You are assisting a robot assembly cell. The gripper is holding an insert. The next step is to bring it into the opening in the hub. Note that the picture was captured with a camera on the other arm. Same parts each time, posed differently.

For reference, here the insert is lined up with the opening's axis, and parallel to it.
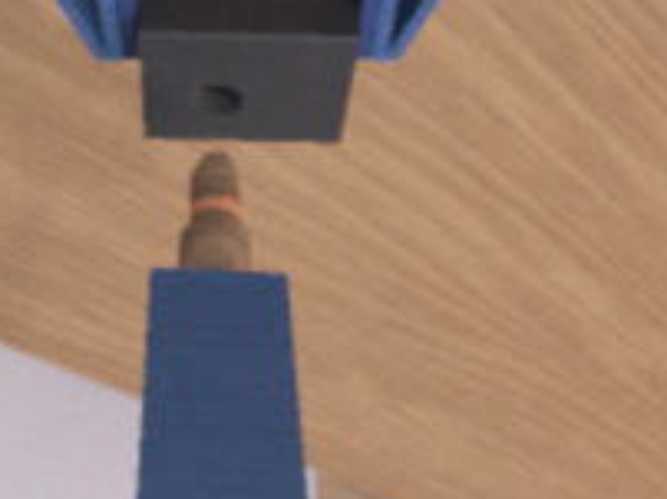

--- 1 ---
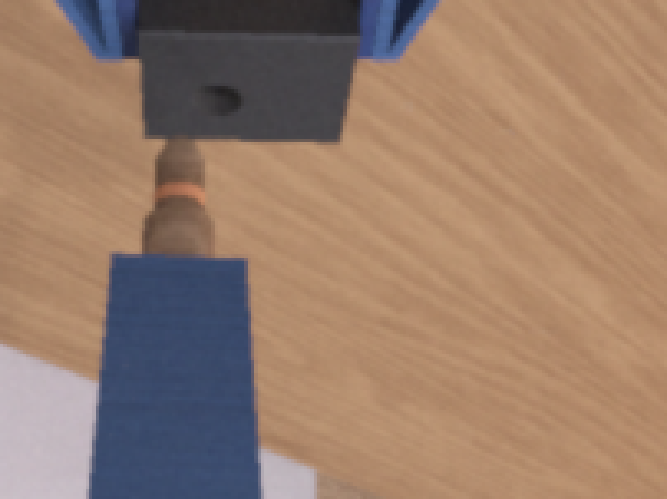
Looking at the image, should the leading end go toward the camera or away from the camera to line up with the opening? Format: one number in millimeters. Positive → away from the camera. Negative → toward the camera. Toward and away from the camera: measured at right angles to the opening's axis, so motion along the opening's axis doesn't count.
0
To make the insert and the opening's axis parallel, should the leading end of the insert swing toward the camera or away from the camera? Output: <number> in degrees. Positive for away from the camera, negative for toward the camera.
2
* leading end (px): (180, 144)

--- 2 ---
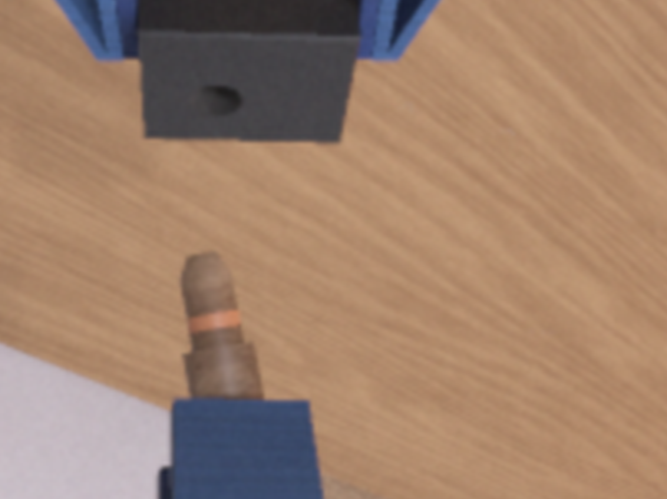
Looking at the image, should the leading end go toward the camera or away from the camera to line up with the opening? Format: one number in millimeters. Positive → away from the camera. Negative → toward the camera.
2
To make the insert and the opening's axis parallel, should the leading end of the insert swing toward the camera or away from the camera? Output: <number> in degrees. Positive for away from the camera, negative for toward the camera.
23
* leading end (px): (201, 254)

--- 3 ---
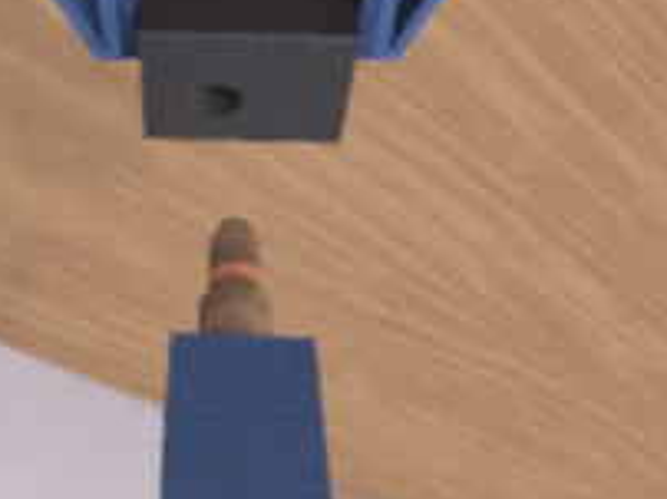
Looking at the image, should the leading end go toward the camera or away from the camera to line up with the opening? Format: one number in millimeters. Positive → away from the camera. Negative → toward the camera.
0
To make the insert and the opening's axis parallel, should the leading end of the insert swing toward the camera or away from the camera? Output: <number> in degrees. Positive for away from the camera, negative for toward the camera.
-5
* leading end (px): (234, 226)

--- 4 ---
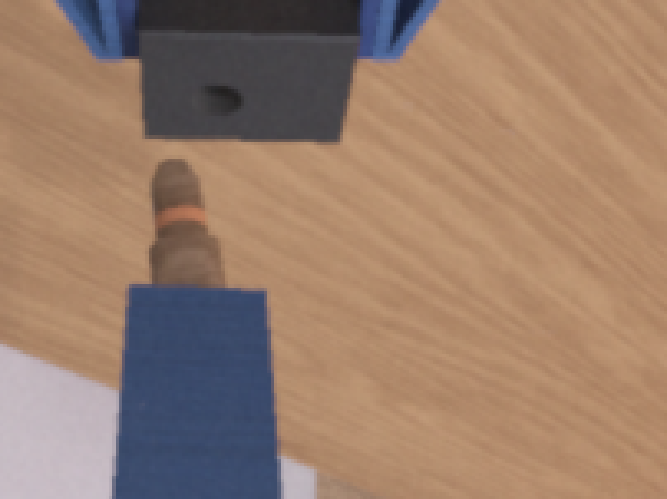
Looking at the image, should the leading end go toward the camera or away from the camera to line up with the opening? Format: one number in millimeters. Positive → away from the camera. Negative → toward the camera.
2
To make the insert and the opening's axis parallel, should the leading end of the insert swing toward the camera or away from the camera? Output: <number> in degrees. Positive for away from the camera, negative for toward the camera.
4
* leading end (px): (172, 165)

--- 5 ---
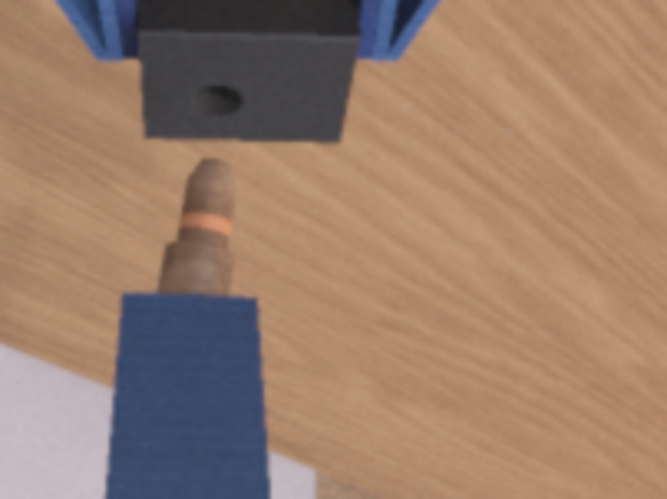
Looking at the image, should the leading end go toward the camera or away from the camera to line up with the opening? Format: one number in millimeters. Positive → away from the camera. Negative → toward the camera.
3
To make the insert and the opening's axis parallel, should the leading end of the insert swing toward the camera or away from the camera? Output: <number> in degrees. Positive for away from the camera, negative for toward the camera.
15
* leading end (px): (215, 163)

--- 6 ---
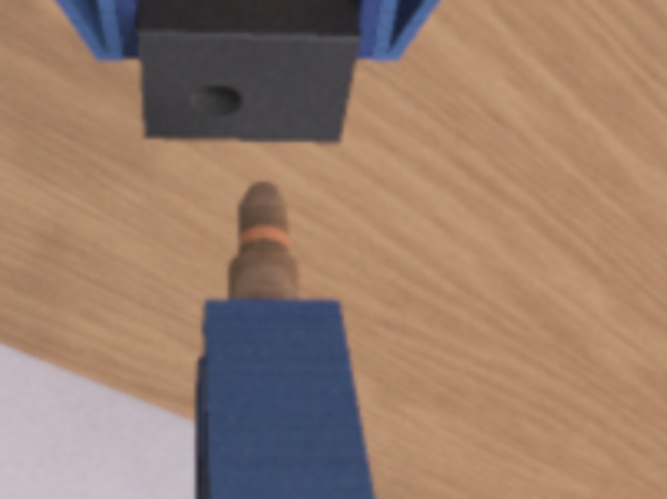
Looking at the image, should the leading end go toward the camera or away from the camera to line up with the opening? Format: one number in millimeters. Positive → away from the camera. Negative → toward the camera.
-4
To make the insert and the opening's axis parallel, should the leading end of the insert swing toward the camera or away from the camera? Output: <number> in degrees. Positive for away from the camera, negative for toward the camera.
-1
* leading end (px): (262, 189)

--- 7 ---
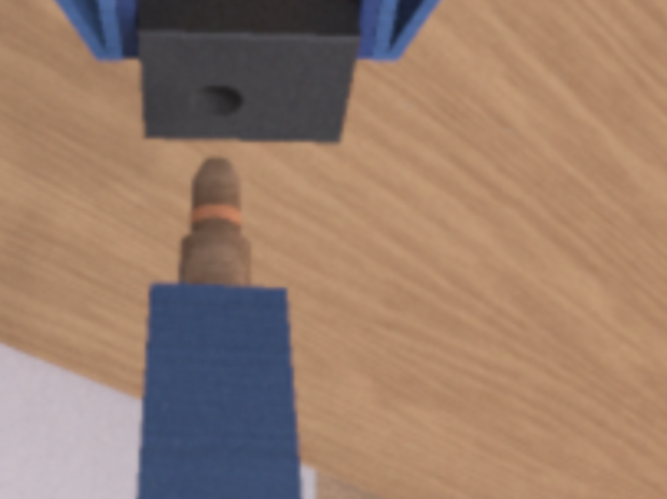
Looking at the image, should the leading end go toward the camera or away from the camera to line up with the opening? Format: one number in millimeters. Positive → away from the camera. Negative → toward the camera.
0
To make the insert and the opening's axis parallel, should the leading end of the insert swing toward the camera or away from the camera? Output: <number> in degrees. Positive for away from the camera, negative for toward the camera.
3
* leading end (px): (216, 164)
